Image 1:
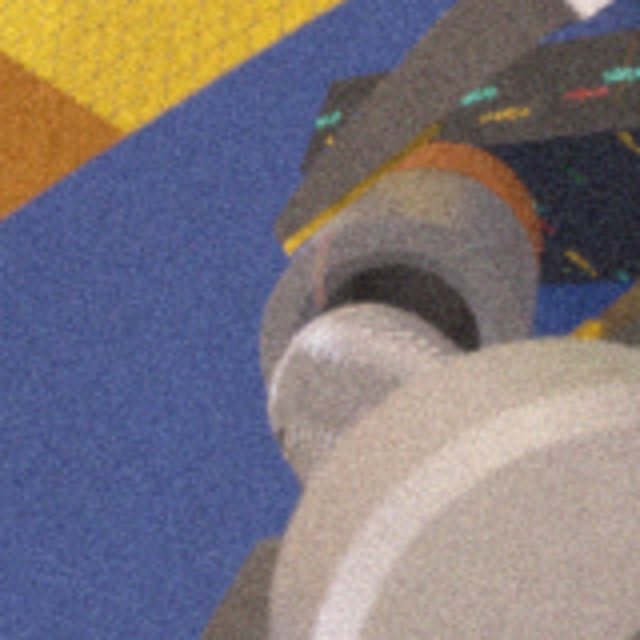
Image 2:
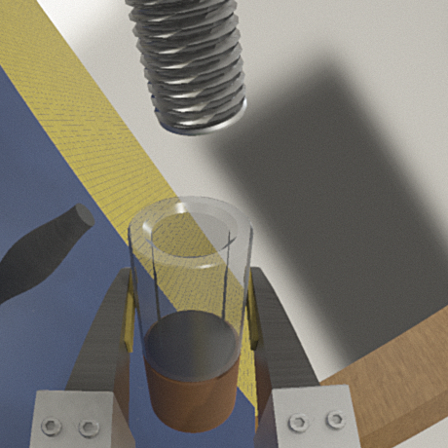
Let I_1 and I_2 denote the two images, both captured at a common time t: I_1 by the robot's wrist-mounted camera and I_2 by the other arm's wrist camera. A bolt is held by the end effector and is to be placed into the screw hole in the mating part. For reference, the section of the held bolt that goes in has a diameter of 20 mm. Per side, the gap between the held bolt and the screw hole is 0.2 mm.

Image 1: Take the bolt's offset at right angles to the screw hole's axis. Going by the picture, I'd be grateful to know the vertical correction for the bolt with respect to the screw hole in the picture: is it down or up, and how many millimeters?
Down, 2.8 mm
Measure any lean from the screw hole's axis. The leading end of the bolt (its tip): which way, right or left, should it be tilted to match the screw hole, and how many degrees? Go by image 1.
Right, 18°
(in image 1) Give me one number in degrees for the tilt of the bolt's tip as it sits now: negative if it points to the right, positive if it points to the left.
+18°
